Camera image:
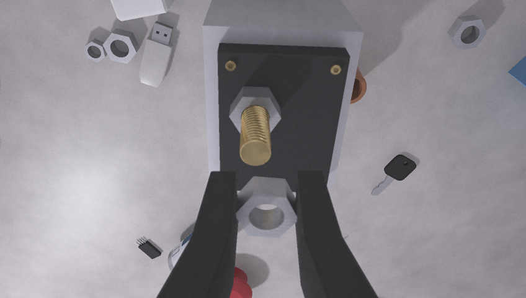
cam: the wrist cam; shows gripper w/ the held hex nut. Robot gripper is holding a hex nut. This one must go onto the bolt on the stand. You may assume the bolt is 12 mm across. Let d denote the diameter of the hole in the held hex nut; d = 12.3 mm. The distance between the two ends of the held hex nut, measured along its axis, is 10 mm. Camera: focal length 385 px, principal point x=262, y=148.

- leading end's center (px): x=266, y=197
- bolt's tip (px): x=255, y=153
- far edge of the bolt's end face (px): x=255, y=166
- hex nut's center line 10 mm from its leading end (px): x=266, y=217
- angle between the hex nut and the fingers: 0°
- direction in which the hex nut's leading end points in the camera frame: [0.00, -0.57, 0.82]
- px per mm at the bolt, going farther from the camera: 2.2
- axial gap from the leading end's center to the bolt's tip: 10.4 mm
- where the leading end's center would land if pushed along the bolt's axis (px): x=265, y=179
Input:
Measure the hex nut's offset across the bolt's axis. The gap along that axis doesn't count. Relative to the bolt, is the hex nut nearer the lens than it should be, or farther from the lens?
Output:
Farther
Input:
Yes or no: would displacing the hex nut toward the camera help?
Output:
Yes
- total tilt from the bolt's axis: 1°
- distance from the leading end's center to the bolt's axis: 12.8 mm
